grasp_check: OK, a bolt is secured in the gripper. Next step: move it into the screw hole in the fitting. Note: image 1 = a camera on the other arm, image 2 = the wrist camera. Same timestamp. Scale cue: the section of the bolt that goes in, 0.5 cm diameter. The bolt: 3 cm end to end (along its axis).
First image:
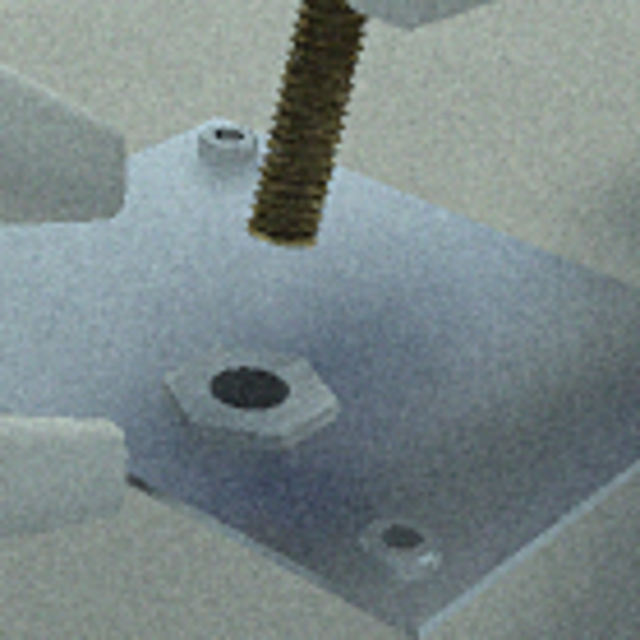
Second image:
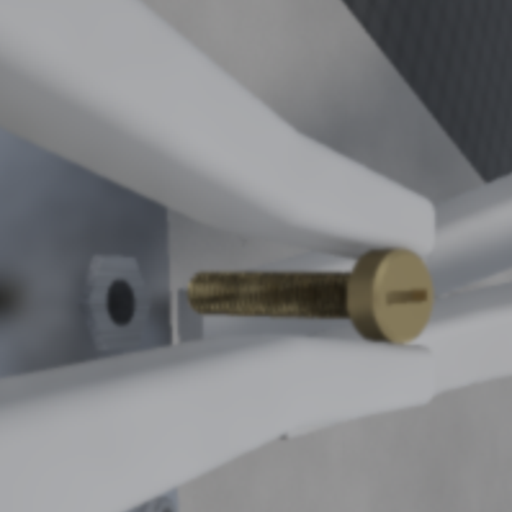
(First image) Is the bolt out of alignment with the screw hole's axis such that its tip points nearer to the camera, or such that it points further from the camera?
nearer

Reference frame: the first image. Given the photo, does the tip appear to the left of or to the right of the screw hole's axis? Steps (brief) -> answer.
Tip at (280, 238), screw hole at (249, 388)
Gap along the axis ≈ 11.6 mm
Pushed straight in, it lands at (265, 388)
Its miss has a component of 16.0 px to the right
Scale that way ≈ 14.5 px/mm
Offset = 16.0 / 14.5 = 1.1 mm
Answer: right

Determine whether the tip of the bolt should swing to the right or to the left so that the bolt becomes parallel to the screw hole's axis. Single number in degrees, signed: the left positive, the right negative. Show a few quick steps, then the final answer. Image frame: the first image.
Tip at (280, 238)
10 mm back along its center line: (315, 89)
If it were straight, that would be at (295, 97)
The difference has a component of 19.9 px to the right
At about 15.64 px/mm, that's 19.9 / 15.64 = 1.3 mm
Its tail end leans asin(1.3 / 10) = 7° that way, so its tip points to the left
Answer: -7
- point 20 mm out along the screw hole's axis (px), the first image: (275, 119)
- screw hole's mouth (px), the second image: (121, 302)
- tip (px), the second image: (202, 293)
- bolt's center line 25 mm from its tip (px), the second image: (371, 295)
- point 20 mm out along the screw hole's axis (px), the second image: (271, 298)
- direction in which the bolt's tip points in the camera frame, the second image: [-0.79, -0.06, 0.61]
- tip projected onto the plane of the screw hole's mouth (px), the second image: (116, 296)

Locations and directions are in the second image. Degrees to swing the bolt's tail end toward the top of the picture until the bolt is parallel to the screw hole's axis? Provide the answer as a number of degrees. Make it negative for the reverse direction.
2

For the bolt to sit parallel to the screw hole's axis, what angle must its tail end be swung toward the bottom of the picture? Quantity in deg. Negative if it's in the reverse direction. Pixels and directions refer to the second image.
-2
